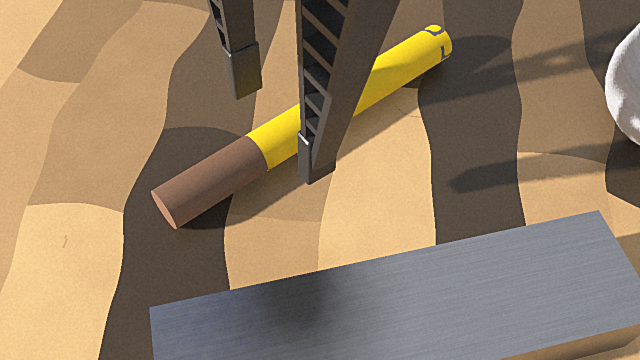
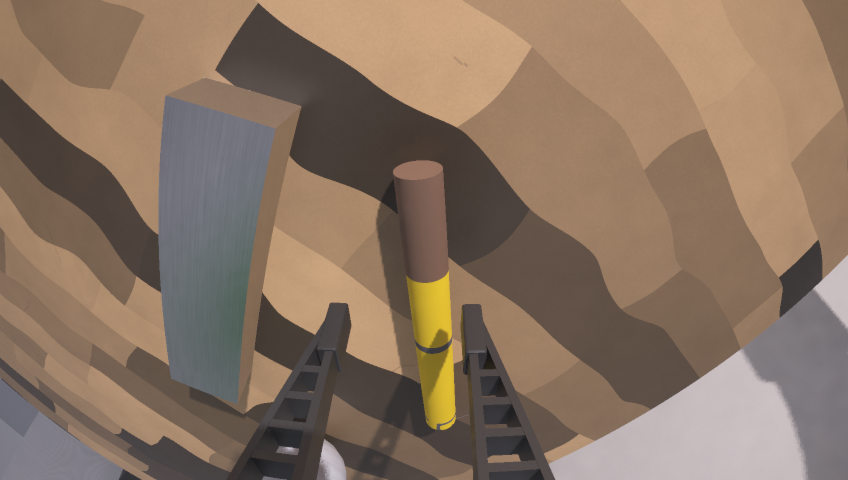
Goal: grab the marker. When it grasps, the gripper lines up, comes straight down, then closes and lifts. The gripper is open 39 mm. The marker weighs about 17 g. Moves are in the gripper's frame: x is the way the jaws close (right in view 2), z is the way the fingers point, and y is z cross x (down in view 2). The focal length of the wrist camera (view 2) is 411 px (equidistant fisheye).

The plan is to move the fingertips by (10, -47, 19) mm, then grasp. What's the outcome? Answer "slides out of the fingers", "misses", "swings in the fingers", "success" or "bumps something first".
success

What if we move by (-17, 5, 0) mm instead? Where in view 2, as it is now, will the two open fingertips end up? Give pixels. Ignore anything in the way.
(306, 323) and (411, 326)

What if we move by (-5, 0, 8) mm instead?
(339, 298) and (445, 300)

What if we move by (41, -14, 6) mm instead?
(467, 272) and (576, 271)
